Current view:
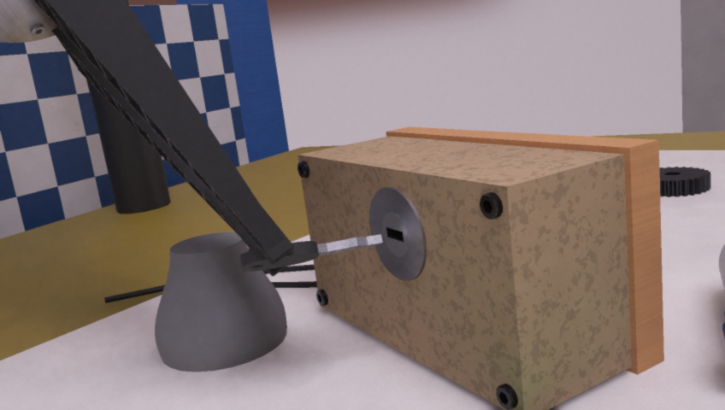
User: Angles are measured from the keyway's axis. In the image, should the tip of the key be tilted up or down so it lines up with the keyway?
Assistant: up

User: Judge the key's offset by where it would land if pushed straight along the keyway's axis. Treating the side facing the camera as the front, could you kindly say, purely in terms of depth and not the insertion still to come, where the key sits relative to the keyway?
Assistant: Behind it

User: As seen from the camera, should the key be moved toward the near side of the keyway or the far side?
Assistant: near

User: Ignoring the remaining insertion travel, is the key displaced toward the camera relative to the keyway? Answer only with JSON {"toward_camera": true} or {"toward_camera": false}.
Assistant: {"toward_camera": false}

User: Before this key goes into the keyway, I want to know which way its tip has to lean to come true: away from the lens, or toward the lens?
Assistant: Away from the lens

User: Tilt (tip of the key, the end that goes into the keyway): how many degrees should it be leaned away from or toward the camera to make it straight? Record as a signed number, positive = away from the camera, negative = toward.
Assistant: 18.5°

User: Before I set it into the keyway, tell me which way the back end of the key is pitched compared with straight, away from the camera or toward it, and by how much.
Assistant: Away from the camera by 18.5°
